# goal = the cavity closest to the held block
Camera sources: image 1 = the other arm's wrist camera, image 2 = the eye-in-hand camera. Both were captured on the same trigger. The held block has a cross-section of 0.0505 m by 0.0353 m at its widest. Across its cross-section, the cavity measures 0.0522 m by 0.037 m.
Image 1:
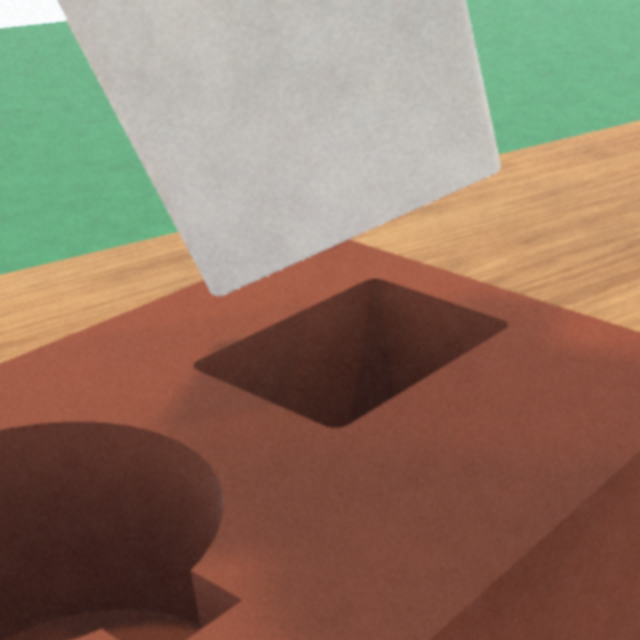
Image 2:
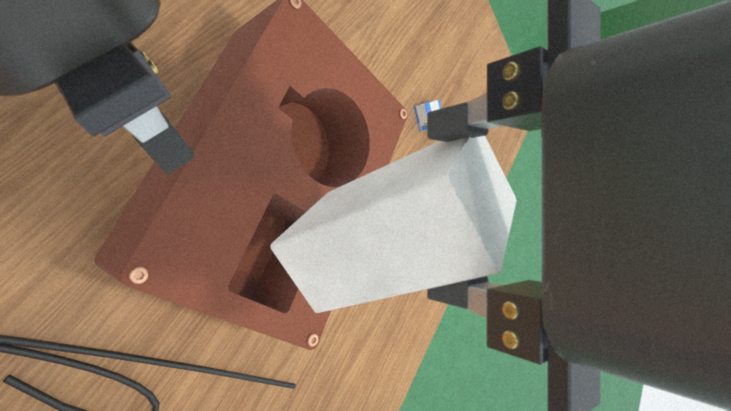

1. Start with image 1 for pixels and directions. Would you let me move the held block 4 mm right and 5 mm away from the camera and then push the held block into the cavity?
No. Tilt the held block's rear end 14.7 degrees right and 15.3 degrees away from the camera, pivoting on its leading end. Turn it 31.1 degrees counterclockwise, as seen from its rear end. Then make that move, and push it straight in.
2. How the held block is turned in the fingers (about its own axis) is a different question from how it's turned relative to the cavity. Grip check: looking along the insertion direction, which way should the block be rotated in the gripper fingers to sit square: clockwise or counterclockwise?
Clockwise
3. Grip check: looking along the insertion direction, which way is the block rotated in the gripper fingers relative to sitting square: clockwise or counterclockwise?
Counterclockwise
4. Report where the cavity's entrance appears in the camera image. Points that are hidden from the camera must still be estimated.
(358, 343)
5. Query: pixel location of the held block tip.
(327, 180)
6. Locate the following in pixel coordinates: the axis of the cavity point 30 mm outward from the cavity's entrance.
(350, 189)
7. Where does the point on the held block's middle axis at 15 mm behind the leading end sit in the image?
(297, 100)
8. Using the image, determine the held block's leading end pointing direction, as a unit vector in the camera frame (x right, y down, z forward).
[0.19, 0.61, 0.77]
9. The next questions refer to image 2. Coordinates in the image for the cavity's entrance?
(280, 254)
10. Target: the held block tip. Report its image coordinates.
(323, 247)
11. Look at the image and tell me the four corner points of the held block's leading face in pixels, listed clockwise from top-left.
(268, 245), (329, 190), (365, 248), (316, 315)
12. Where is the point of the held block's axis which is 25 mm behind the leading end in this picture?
(365, 232)
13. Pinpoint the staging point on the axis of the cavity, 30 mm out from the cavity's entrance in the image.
(314, 260)
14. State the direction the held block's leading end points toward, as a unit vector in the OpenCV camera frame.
[-0.76, 0.31, 0.57]
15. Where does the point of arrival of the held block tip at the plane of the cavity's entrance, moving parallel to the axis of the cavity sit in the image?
(285, 241)
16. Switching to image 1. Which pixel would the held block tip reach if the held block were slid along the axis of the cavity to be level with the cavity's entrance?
(338, 357)
